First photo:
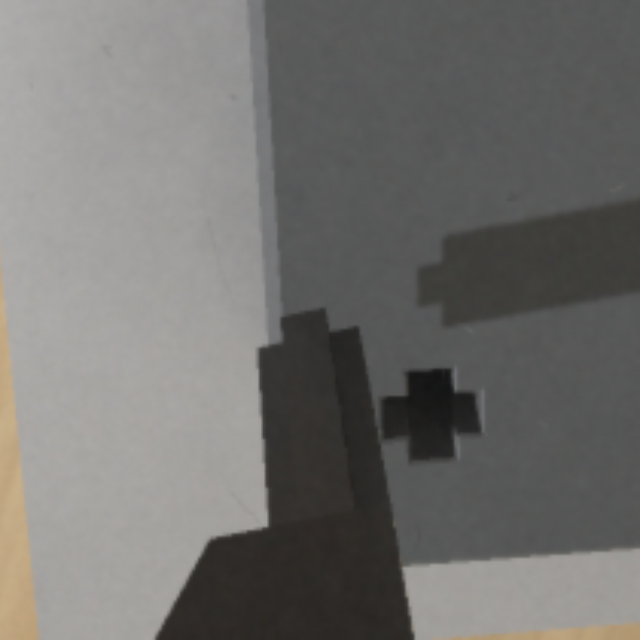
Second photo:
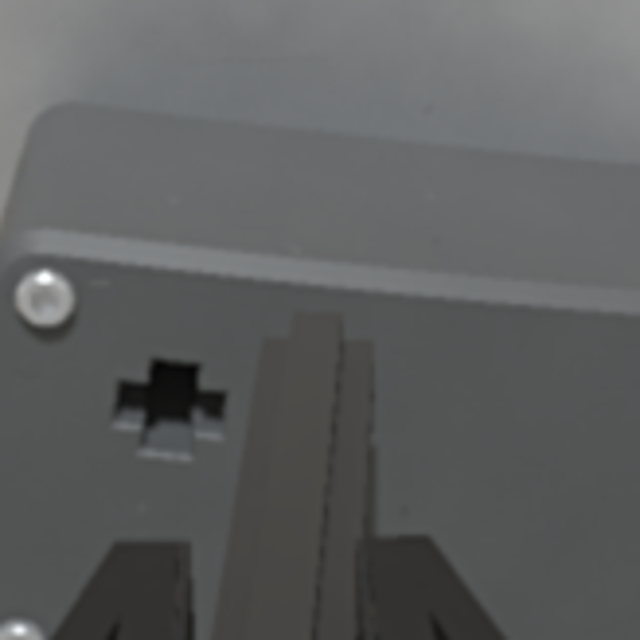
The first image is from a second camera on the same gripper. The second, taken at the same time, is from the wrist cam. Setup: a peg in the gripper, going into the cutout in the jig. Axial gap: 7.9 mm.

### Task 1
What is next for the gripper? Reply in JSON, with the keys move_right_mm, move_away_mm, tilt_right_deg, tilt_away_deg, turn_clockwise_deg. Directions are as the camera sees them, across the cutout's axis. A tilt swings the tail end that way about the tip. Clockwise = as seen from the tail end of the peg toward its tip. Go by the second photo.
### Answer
{"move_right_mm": -12.5, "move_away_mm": 9.8, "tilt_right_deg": 5, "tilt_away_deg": -3, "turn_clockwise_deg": 8}
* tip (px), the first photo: (311, 353)
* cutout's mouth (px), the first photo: (432, 416)
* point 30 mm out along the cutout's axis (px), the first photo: (461, 610)
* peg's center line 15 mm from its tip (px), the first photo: (324, 454)
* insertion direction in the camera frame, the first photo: [-0.08, -0.23, 0.97]
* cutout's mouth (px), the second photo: (170, 409)
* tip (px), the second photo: (319, 357)
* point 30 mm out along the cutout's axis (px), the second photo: (156, 612)
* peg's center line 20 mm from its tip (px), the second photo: (302, 499)
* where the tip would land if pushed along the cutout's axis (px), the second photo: (315, 313)
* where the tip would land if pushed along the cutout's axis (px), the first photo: (311, 314)

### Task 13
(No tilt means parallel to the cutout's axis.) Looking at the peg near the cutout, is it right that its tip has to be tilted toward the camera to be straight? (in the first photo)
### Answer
No

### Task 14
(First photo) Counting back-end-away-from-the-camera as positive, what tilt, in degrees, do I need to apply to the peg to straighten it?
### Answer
-5 degrees
